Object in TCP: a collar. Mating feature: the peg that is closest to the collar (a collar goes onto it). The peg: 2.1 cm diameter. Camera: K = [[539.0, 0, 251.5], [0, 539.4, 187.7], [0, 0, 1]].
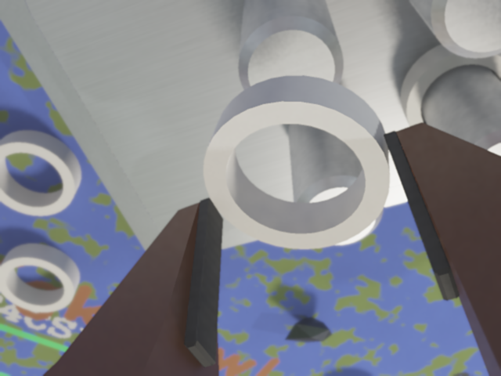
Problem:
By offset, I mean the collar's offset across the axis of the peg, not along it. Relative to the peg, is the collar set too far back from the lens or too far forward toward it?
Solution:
Too far back from the lens, 6.1 mm.
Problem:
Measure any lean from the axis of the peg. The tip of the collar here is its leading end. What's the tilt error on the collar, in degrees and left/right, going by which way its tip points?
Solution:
9° right
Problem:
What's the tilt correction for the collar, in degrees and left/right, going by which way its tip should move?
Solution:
9° left
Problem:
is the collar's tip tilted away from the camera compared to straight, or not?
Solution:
no
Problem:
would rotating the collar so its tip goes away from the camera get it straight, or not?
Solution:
yes
